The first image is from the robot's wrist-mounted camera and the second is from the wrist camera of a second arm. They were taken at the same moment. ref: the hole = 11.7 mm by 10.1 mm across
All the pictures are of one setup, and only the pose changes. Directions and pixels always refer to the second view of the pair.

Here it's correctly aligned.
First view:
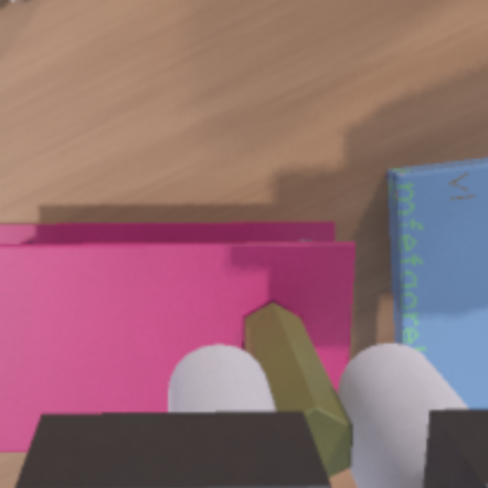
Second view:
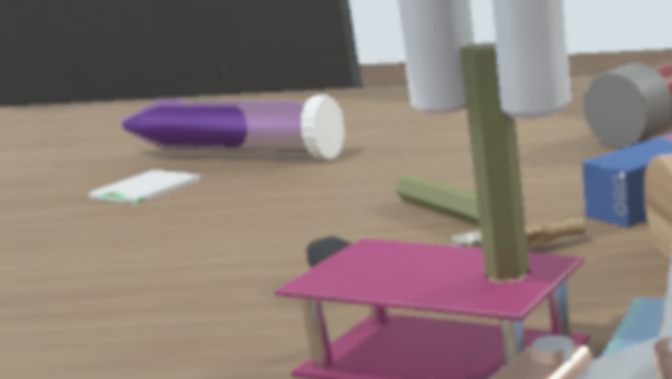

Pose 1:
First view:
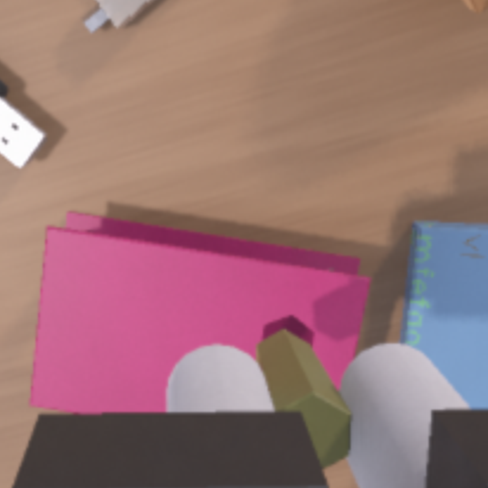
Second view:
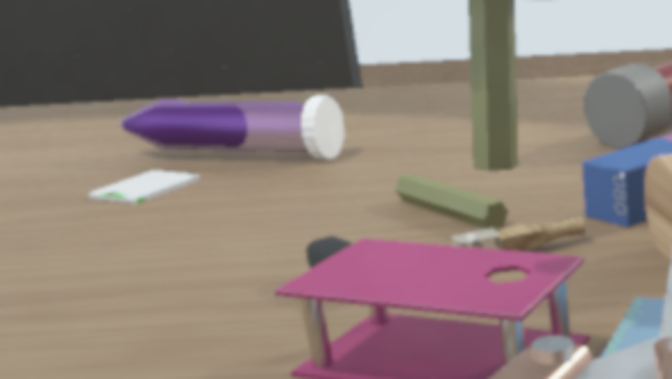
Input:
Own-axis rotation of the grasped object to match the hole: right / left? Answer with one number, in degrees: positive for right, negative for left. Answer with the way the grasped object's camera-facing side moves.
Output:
-9
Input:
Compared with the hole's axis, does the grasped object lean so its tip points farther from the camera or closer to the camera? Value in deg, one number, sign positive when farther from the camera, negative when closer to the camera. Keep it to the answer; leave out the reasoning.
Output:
-5
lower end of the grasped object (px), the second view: (495, 167)
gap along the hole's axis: 25 mm

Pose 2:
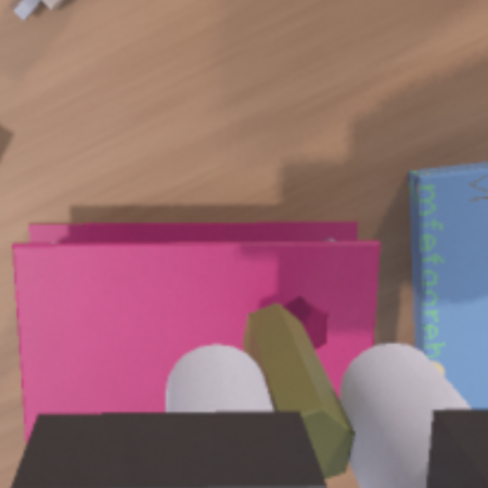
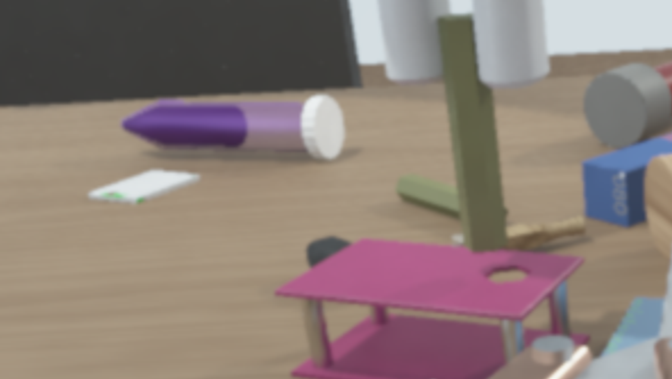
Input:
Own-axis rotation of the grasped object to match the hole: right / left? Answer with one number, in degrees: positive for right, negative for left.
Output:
10
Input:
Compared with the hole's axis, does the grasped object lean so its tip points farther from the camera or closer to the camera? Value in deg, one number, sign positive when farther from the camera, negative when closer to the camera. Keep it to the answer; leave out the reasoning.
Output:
0
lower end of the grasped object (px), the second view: (486, 246)
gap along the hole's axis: 6 mm

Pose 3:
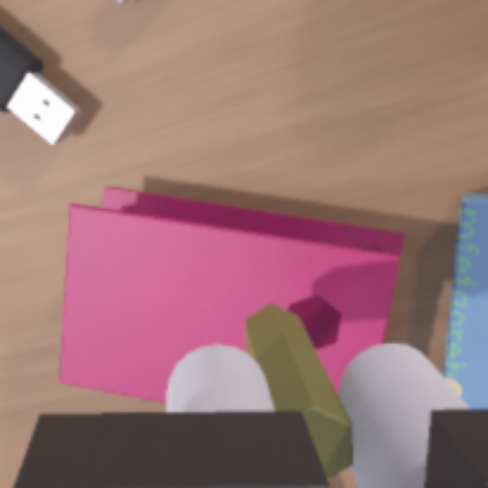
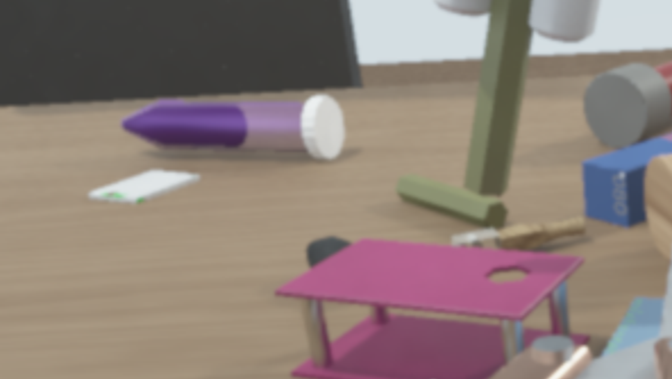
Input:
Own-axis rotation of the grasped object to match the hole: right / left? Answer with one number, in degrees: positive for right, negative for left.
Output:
-10
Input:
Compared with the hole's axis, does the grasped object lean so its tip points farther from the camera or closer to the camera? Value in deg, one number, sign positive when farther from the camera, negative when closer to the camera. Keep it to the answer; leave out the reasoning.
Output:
4
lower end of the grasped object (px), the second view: (485, 189)
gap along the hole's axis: 20 mm

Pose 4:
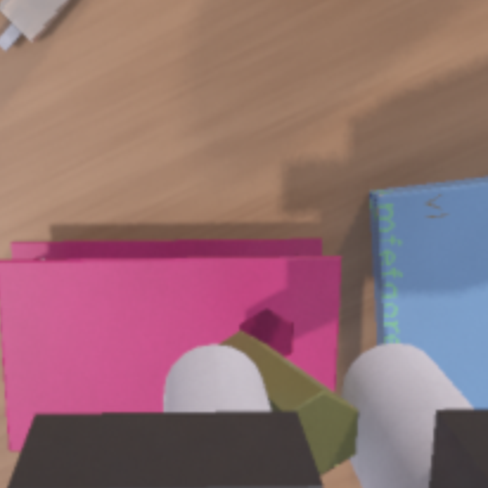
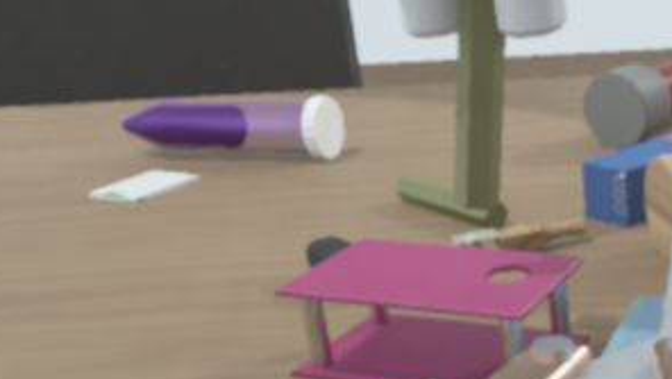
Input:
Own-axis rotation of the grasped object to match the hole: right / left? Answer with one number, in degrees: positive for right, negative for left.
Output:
0
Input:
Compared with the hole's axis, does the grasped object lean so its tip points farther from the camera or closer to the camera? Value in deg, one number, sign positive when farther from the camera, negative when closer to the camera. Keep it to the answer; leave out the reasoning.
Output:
-2
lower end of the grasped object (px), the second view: (476, 204)
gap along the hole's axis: 17 mm

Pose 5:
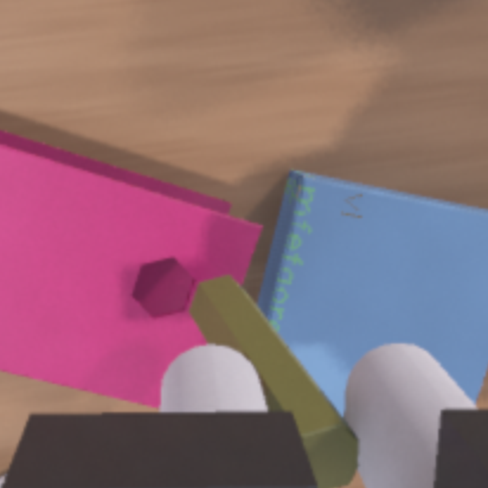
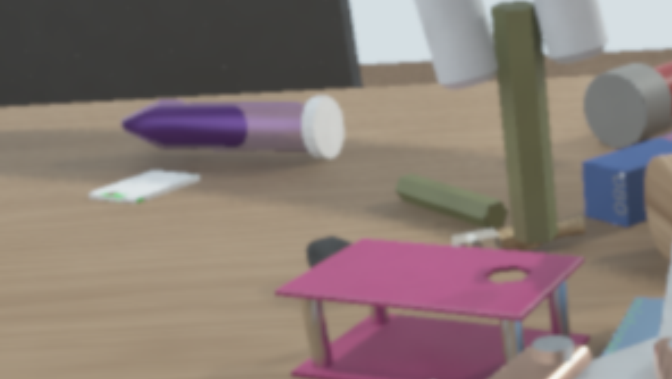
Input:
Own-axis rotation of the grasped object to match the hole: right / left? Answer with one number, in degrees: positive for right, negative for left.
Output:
-1
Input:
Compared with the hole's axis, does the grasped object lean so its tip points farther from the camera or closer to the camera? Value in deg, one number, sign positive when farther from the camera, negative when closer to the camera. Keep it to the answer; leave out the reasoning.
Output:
5
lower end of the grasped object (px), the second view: (536, 236)
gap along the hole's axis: 9 mm
